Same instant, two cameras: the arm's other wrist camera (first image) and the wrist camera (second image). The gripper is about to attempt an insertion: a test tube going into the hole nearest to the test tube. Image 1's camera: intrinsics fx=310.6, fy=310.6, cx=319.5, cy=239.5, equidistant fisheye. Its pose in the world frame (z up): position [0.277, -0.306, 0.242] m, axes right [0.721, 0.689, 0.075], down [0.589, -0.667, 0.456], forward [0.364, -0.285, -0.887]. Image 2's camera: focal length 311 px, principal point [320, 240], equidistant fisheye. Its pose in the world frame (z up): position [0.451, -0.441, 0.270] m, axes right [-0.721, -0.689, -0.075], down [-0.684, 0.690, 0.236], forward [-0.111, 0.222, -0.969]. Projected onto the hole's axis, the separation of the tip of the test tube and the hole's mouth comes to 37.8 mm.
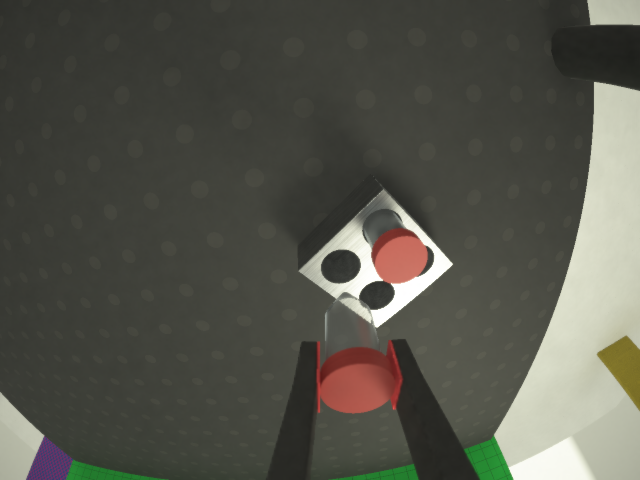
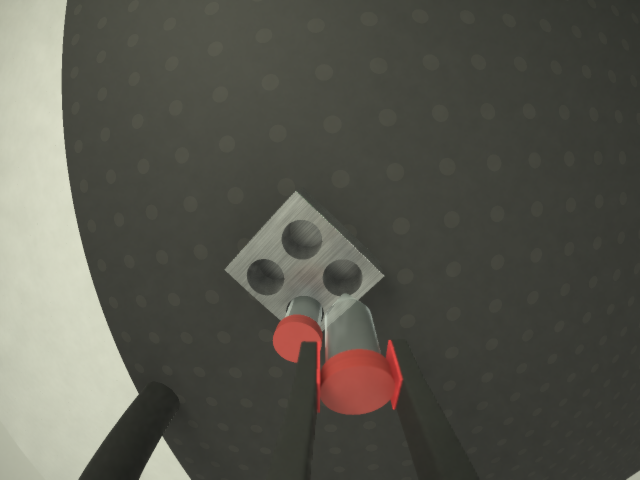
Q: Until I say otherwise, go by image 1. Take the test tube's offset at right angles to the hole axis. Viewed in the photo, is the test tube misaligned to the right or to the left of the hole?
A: Left
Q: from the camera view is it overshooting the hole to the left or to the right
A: to the left
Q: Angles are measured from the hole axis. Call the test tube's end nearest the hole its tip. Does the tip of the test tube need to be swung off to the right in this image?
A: No.
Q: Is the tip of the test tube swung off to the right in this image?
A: Yes.
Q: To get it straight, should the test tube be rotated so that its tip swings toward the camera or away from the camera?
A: Toward the camera
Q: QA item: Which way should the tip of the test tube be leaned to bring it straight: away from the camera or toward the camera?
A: The tip should be leaned 8° toward the camera.
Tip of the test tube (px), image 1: [345, 296]
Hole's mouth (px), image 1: [341, 267]
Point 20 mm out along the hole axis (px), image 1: [344, 281]
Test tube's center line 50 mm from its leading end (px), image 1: [351, 342]
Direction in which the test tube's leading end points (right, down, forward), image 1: [0.00, -0.35, 0.94]
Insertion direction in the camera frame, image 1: [-0.08, -0.46, 0.89]
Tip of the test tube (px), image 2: [345, 298]
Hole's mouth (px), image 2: [342, 278]
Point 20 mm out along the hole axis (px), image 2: [342, 287]
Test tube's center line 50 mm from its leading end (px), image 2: [351, 344]
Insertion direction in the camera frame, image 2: [0.08, -0.24, 0.97]
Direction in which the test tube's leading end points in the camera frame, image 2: [0.00, -0.35, 0.94]
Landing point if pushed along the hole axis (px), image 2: [345, 278]
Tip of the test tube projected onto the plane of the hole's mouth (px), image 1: [338, 267]
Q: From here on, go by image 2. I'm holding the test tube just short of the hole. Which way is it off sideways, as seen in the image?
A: Right.
